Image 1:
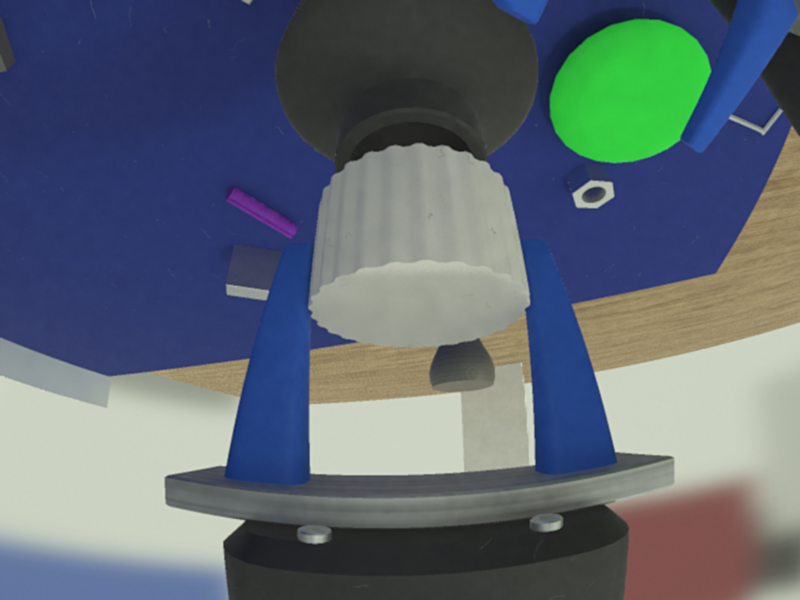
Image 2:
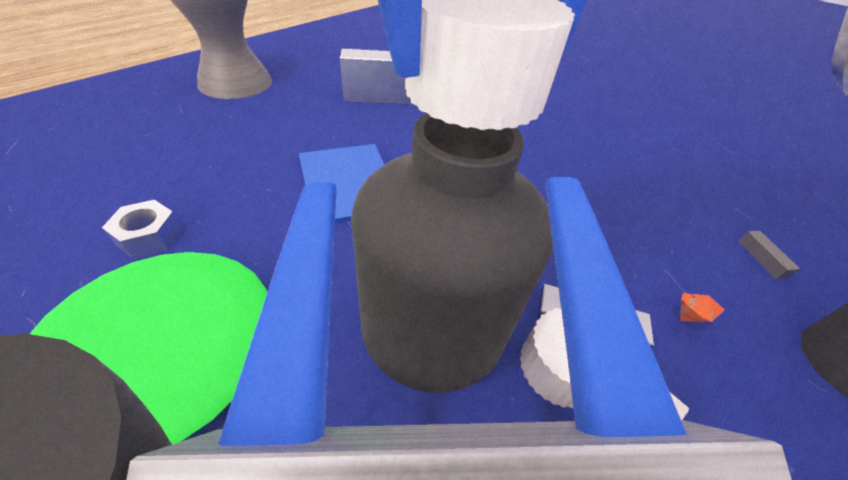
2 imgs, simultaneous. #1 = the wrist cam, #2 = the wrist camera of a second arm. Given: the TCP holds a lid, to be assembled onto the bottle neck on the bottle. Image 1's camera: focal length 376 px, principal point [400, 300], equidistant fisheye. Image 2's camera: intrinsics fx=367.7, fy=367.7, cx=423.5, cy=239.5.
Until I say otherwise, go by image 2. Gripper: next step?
Shift the lid 0.5 mm to the right. Then push it straight on.
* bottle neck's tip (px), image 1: [411, 170]
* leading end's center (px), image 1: [415, 214]
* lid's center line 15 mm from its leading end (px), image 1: [418, 271]
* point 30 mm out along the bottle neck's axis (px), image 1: [415, 275]
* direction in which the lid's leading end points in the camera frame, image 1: [-0.01, -0.91, 0.41]
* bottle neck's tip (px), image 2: [469, 132]
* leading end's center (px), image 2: [474, 92]
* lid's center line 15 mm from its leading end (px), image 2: [484, 41]
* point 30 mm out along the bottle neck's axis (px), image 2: [486, 37]
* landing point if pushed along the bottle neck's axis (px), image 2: [467, 132]
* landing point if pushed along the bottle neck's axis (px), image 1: [413, 170]
